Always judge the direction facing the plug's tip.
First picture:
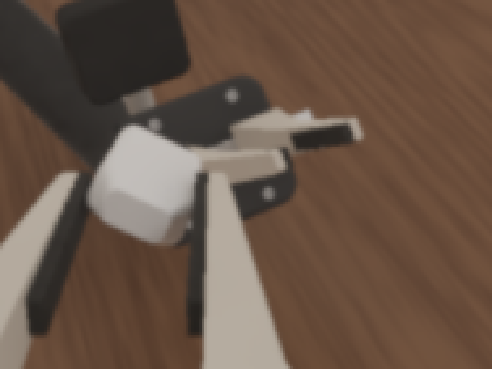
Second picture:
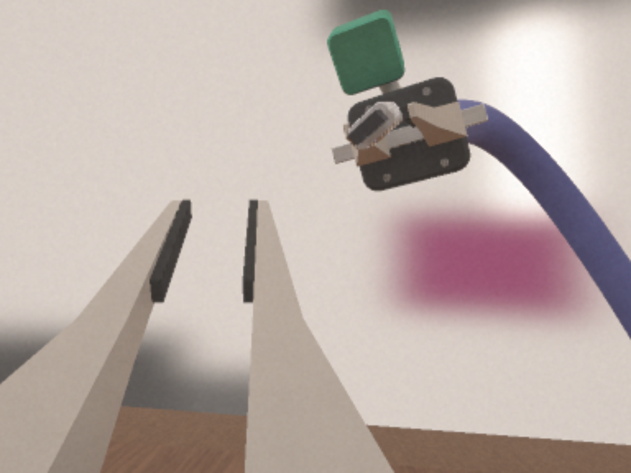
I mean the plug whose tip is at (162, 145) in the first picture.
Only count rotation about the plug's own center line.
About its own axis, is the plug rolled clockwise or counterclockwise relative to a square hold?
Counterclockwise

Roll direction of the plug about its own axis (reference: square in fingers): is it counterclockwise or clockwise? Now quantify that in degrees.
26° counterclockwise
